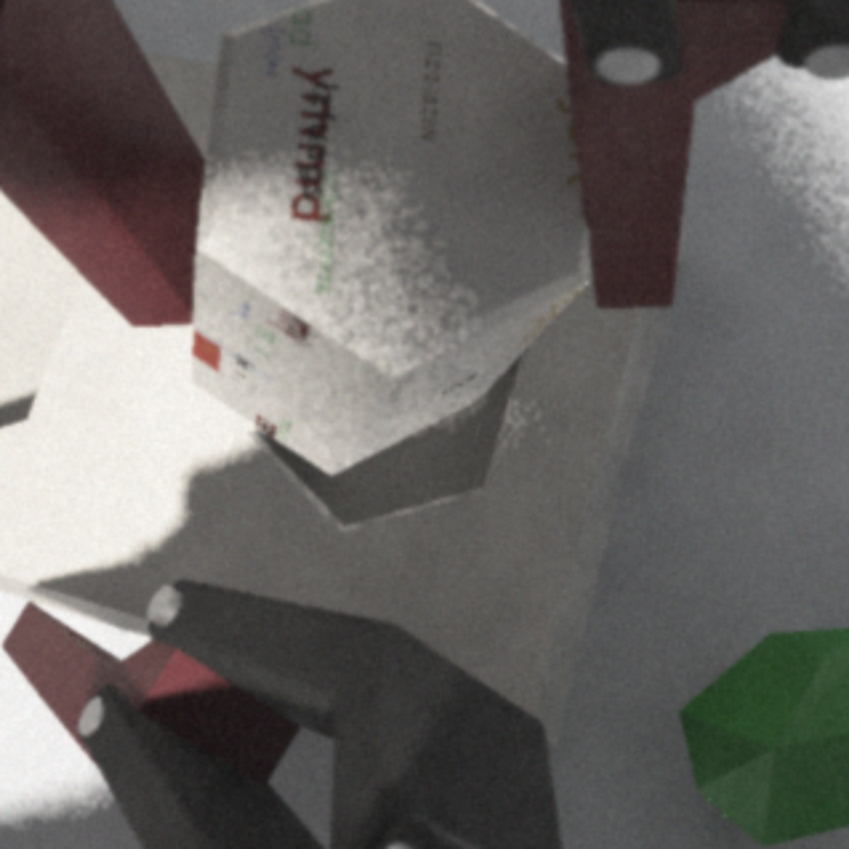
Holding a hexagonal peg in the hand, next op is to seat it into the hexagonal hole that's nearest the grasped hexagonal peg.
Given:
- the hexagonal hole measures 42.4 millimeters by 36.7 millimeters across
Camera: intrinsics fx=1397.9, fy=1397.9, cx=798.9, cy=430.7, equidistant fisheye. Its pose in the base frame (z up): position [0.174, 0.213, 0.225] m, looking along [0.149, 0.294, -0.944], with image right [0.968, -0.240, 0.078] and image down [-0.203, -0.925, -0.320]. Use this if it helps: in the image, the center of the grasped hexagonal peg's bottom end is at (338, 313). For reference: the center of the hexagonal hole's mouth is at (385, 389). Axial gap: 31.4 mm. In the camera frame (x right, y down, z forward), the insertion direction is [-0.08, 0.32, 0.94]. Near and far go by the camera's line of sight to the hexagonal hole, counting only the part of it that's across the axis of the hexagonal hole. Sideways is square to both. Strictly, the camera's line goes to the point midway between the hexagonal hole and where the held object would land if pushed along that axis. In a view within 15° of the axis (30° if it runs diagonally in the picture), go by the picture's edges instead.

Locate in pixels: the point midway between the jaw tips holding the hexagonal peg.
(396, 237)

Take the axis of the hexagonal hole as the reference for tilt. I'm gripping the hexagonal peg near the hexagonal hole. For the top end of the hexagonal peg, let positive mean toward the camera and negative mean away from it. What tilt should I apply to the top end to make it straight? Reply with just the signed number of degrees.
-16

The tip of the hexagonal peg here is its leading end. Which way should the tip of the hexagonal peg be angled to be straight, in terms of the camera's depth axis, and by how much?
Toward the camera, 16°

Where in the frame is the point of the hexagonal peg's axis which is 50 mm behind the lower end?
(399, 166)

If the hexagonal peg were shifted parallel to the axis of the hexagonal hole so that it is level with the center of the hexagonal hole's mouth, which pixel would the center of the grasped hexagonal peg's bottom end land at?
(386, 398)

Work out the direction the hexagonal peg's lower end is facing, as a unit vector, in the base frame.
[-0.31, 0.18, -0.93]

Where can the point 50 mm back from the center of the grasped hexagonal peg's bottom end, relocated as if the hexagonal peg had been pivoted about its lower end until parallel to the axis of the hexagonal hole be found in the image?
(226, 105)

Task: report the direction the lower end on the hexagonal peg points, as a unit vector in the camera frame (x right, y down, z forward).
[-0.42, 0.20, 0.89]

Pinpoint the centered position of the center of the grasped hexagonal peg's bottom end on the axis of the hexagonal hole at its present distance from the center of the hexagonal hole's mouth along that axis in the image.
(337, 303)

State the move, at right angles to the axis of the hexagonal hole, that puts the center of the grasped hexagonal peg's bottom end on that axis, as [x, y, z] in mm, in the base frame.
[0.1, 1.3, 0.0]

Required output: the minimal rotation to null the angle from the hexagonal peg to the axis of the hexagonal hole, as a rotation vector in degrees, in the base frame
[-10, -18, 0]

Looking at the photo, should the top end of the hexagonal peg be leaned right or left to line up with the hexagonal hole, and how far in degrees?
Left, 14°

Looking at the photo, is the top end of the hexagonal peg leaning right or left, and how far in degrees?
Right, 14°

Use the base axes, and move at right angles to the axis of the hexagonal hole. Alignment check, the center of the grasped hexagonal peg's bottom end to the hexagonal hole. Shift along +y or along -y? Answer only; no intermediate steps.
+y

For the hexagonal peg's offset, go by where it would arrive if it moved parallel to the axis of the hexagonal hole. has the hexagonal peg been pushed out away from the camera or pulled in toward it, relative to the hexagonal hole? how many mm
pulled in toward the camera, 1.3 mm

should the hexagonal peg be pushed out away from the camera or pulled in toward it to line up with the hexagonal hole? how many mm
pushed out away from the camera, 1.3 mm

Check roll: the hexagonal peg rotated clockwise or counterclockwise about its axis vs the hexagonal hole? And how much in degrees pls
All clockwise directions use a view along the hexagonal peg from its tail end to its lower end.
Counterclockwise, 15°

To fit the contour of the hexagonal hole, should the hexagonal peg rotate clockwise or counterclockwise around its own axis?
Clockwise
